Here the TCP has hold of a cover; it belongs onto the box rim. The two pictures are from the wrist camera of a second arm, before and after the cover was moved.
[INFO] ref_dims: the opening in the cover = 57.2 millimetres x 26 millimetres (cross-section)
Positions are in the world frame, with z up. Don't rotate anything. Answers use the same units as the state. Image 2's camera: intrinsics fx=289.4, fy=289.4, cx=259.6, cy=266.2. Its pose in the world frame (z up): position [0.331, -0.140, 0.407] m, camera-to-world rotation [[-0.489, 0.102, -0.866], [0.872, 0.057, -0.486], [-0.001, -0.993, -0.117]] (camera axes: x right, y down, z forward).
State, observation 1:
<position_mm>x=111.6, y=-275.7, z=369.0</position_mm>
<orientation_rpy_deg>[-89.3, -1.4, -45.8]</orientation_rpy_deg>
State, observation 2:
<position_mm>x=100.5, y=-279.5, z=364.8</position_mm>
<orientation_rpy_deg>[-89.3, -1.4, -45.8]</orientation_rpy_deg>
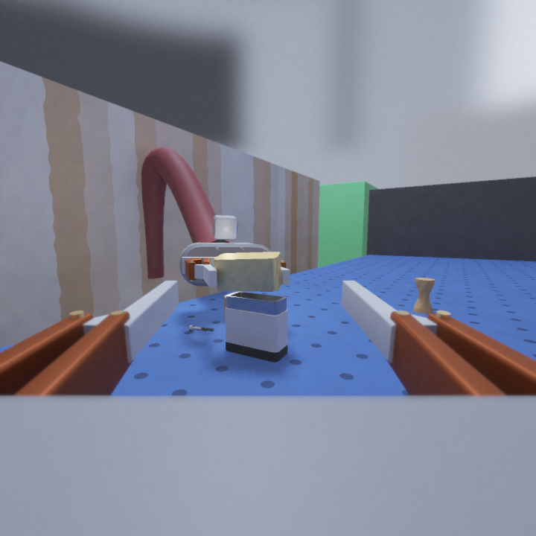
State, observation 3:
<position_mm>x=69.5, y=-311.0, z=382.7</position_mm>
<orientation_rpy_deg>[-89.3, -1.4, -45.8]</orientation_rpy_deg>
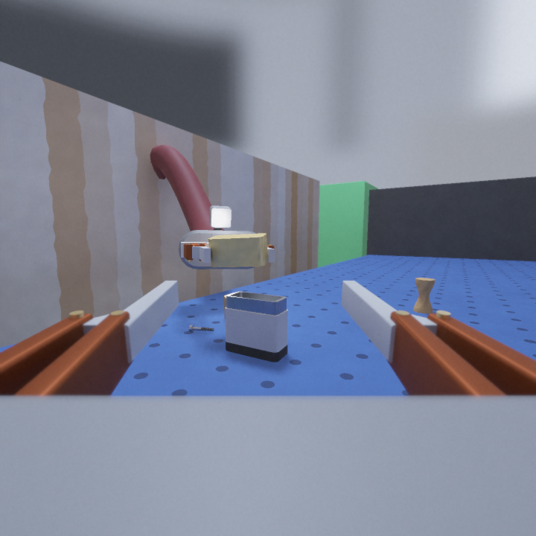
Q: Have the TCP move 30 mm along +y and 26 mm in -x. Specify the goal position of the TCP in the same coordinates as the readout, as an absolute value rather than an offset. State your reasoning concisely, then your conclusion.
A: Now at x=69.5, y=-311.0, z=382.7
Move by x=-26.0, y=30.0, z=0.0
x: 69.5 - 26.0 = 43.5
y: -311.0 + 30.0 = -281.0
z: 382.7 + 0.0 = 382.7
=> x=43.5, y=-281.0, z=382.7
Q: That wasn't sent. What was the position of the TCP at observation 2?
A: x=100.5, y=-279.5, z=364.8
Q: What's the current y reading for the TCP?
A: -311.0
